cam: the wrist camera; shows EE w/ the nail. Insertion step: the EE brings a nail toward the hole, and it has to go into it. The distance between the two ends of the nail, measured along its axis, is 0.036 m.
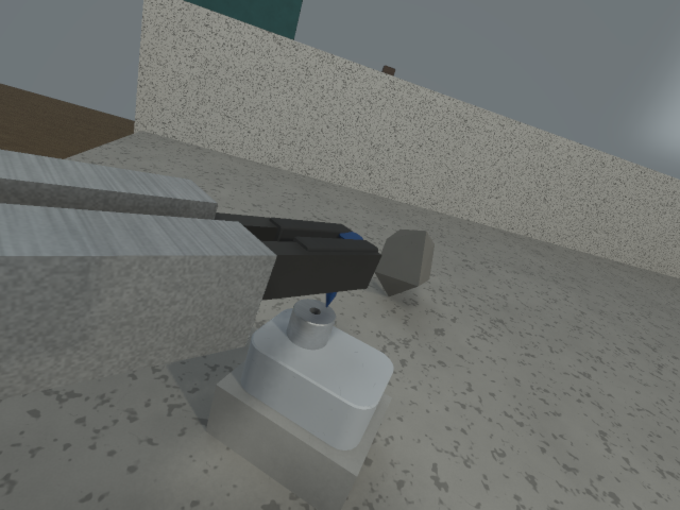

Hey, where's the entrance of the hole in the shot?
(315, 311)

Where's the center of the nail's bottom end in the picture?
(326, 306)

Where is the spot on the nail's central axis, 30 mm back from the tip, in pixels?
(347, 248)

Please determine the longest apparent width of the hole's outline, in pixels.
12 px

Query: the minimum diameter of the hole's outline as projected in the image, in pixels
6 px

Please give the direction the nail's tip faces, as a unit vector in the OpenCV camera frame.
[-0.29, 0.85, 0.43]

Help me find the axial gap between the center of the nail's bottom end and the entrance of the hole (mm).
1 mm

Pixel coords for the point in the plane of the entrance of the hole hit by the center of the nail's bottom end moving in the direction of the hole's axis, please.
(326, 308)

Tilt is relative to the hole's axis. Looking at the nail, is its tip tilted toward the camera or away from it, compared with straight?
away

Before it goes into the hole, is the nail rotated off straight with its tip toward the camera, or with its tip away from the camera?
It's rotated with its tip away from the camera.

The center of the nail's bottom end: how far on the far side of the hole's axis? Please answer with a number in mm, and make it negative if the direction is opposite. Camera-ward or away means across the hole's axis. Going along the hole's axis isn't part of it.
5

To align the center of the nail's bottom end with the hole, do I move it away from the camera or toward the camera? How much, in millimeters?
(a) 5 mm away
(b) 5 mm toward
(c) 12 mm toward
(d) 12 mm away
b

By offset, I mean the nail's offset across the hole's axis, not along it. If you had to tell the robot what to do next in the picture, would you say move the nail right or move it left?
I'd say move it left.

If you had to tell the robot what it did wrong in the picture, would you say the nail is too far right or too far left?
I'd say it's too far right.
